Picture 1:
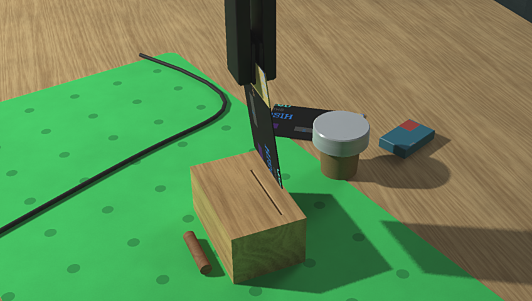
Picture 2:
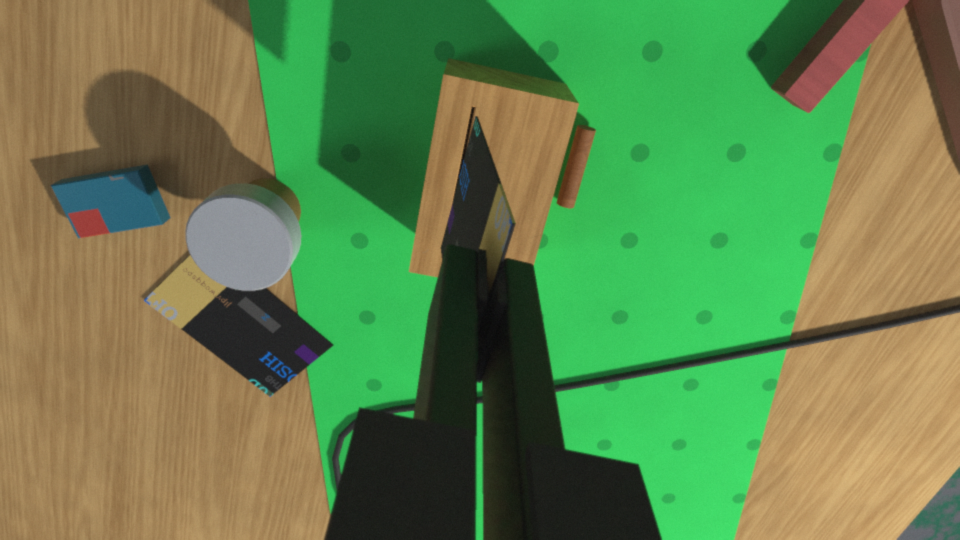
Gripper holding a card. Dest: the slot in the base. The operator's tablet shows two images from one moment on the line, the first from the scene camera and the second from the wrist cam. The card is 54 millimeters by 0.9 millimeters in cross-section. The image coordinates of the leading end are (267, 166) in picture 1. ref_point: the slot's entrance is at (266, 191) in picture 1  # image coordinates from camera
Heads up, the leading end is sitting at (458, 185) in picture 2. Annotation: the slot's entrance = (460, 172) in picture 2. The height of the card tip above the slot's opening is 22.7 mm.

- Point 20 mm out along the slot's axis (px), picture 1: (265, 168)
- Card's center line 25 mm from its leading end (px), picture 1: (263, 136)
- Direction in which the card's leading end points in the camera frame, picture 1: [0.13, 0.81, 0.58]
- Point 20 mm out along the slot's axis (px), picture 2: (458, 189)
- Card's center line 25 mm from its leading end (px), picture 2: (463, 214)
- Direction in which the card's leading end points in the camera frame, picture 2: [-0.11, -0.51, 0.86]
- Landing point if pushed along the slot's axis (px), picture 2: (459, 166)
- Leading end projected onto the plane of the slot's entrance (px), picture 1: (268, 193)

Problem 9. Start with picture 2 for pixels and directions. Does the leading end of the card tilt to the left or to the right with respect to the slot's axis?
Left

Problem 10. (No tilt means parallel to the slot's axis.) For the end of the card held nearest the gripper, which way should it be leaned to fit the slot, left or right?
left

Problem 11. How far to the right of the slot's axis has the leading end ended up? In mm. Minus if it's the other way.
-0.3

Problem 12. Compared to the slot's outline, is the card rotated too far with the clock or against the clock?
with

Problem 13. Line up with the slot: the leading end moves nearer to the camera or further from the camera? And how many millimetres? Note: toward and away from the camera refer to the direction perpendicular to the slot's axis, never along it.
2.6 mm further

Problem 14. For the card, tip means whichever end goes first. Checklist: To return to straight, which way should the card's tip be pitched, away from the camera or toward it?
The tip should be pitched 3° away from the camera.

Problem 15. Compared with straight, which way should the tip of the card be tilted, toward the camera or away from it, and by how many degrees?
Away from the camera, 3°
